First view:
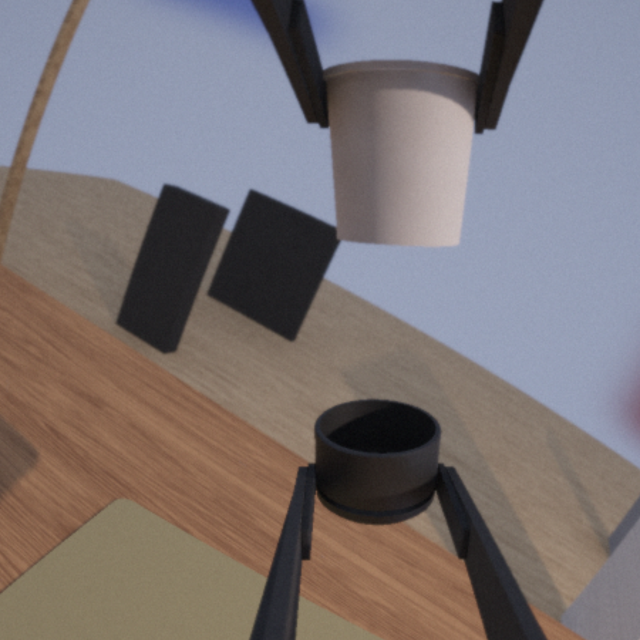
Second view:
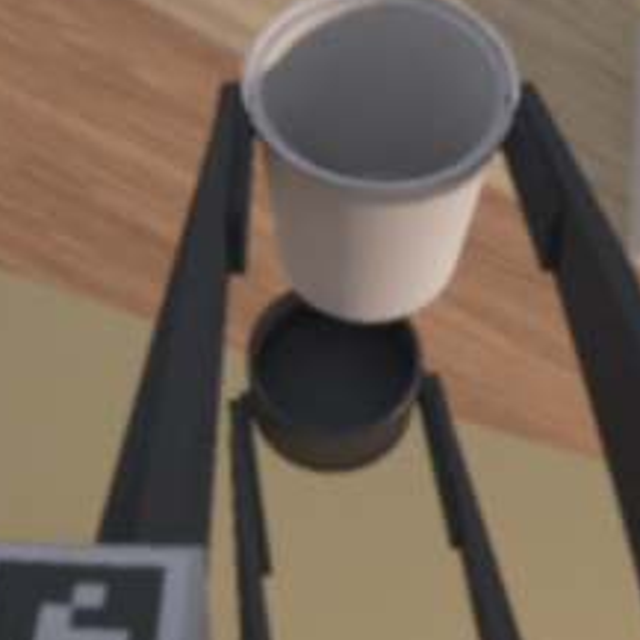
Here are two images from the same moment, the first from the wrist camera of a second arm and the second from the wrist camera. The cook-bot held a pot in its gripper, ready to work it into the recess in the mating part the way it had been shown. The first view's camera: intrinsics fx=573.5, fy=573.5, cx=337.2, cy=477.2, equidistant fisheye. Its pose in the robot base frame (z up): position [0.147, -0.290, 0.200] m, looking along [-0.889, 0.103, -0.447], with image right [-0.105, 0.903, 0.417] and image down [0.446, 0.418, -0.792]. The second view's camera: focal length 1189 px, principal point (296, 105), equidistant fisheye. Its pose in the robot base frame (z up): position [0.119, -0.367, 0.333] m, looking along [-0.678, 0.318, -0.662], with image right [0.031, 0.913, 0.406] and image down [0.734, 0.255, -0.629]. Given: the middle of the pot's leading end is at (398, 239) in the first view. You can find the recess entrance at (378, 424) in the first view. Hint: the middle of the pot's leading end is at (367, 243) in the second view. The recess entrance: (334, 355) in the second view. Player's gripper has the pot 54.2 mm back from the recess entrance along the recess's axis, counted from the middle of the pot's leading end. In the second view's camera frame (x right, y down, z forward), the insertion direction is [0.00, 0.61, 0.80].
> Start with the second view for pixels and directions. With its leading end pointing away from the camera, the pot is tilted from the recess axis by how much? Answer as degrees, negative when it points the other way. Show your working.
If it were straight, the pot would be seen about 31° from end-on
It's seen about 34° from end-on
Its back end leans 34 - 31 = 3° away from the camera, so its leading end points toward the camera
Answer: -3

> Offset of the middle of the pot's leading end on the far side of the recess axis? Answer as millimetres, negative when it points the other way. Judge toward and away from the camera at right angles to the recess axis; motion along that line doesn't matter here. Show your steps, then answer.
The second view: leading end at (367, 243), recess at (334, 355)
The first view: leading end at (398, 239), recess at (378, 424)
Let g be the gap along the axis, d the offset away from the second view's camera, and s the offset to the right in the second view
s ≈ 4.3 mm
In the second view it looks 18.8 mm out along the axis: 0.43 g + 0.9 d - 0.02 s = 18.8
In the first view it looks 46.0 mm out along the axis: 0.89 g + 0.45 d - 0.07 s = 46.0
Solving: g = 54.6 mm, d = -5.1 mm
Answer: -5.1

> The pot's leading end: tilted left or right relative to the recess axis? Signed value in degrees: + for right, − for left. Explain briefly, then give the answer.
Leading end at (367, 243)
30 mm back along its center line: (376, 128)
If it were straight, that would be at (377, 137)
The difference has a component of 1.1 px left
At about 6.87 px/mm, that's 1.1 / 6.87 = 0.2 mm
Its back end leans asin(0.2 / 30) = 0° that way
Answer: 0
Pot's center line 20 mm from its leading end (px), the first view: (400, 160)
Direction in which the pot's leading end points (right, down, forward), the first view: [-0.01, 0.87, 0.49]
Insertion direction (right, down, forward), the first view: [0.00, 0.85, 0.53]
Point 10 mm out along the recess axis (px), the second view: (335, 334)
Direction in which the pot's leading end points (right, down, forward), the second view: [0.00, 0.65, 0.76]
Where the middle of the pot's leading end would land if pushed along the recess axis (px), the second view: (353, 377)
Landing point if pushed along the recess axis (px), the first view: (390, 433)

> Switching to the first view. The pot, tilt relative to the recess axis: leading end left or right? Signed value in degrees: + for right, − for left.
0
